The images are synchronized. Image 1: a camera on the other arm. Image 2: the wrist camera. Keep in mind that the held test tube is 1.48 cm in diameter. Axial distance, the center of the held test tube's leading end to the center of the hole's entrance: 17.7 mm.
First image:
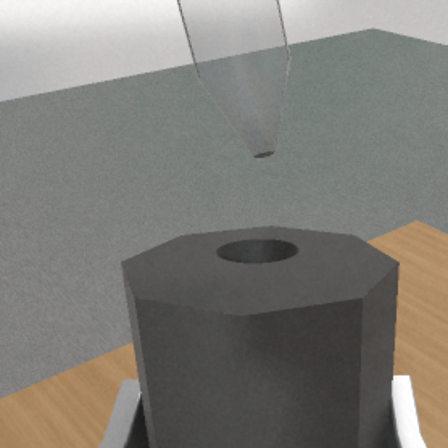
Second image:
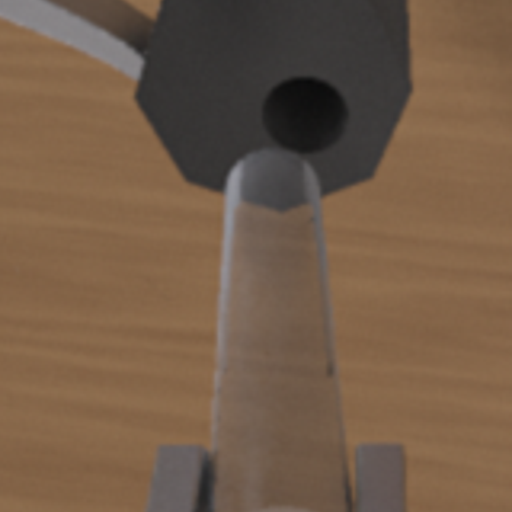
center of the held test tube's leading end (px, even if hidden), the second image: x=272, y=163
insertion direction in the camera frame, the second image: [0.02, -0.68, 0.73]

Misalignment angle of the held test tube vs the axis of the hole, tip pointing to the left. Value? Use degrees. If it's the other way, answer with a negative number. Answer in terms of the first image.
-11

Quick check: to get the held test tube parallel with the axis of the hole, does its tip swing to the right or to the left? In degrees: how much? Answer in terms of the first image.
11° left
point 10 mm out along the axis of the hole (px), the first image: x=255, y=195
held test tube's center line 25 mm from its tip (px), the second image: x=273, y=223

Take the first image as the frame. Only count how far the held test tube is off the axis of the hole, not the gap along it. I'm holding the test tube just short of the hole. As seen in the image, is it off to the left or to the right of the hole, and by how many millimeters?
To the right, 2.0 mm

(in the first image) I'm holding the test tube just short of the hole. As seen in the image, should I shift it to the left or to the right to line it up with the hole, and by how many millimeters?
To the left, 2.0 mm
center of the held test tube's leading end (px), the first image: x=264, y=154
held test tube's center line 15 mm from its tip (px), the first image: x=241, y=57

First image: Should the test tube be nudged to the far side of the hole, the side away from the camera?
Yes

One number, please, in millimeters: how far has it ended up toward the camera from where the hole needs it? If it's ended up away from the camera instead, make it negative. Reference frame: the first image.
+4.4 mm
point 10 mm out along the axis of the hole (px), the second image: x=302, y=145
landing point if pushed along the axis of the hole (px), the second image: x=278, y=110
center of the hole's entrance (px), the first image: x=257, y=250
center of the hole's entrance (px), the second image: x=305, y=115

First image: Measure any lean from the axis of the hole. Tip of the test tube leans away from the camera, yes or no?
Yes

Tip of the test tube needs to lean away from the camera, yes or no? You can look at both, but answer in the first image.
No
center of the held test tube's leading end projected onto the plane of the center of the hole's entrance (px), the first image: x=268, y=257

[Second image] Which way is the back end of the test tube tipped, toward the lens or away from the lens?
Toward the lens

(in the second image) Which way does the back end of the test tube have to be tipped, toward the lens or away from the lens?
Away from the lens
